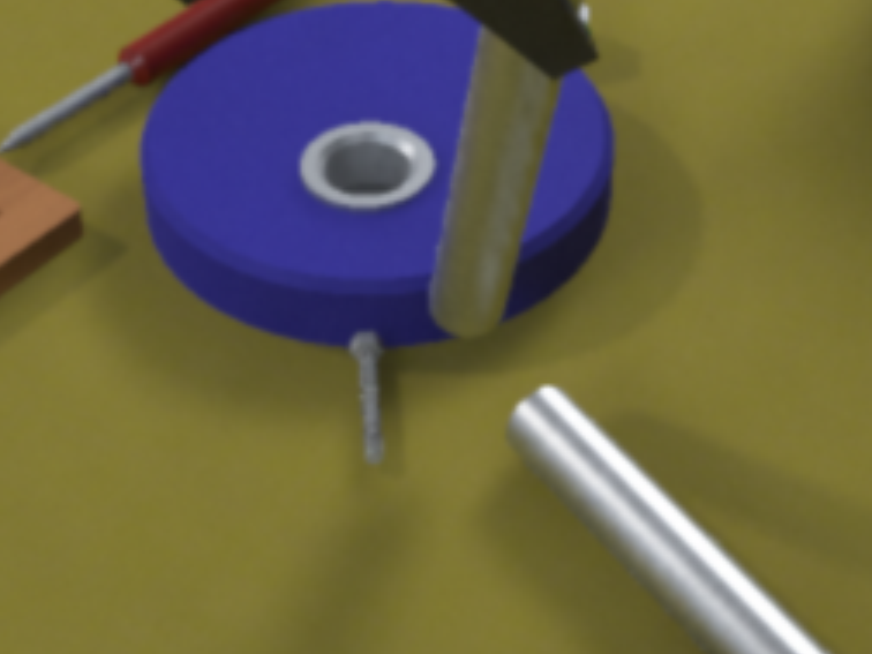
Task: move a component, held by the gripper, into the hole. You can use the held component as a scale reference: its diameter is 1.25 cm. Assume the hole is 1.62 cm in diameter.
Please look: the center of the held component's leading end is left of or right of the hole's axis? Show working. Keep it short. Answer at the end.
Bottom at (466,303), hole at (367,163)
Gap along the axis ≈ 3.3 mm
Pushed straight in, it lands at (466,317)
Its miss has a component of 96.0 px right
Scale that way ≈ 5.77 px/mm
Offset = 96.0 / 5.77 = 16.6 mm
=> Right
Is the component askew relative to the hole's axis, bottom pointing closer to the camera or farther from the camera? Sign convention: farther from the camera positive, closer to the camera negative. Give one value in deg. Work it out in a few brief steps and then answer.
Bottom at (466,303)
50 mm back along its center line: (504,133)
If it were straight, that would be at (466,53)
The difference has a component of 64.8 px closer to the camera
At about 4.07 px/mm, that's 64.8 / 4.07 = 15.9 mm
Its back end leans asin(15.9 / 50) = 19° that way, so its bottom points farther from the camera
=> +19
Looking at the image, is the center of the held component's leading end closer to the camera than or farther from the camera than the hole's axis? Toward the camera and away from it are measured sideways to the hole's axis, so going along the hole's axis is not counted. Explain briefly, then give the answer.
Bottom at (466,303), hole at (367,163)
Gap along the axis ≈ 3.3 mm
Pushed straight in, it lands at (466,317)
Its miss has a component of 156.1 px closer to the camera
Scale that way ≈ 3.78 px/mm
Offset = 156.1 / 3.78 = 41.3 mm
=> Closer
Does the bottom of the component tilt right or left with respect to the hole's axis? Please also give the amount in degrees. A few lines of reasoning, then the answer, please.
Bottom at (466,303)
50 mm back along its center line: (504,133)
If it were straight, that would be at (466,53)
The difference has a component of 33.3 px right
At about 6.84 px/mm, that's 33.3 / 6.84 = 4.9 mm
Its back end leans asin(4.9 / 50) = 6° that way, so its bottom points left
=> 6 deg left
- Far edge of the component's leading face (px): (466,269)
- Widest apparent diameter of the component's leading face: 76 px
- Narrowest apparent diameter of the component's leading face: 66 px
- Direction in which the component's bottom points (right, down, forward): [-0.10, 0.60, 0.79]
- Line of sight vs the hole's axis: 52 deg
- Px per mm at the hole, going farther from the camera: 3.4
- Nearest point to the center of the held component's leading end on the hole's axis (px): (366,149)
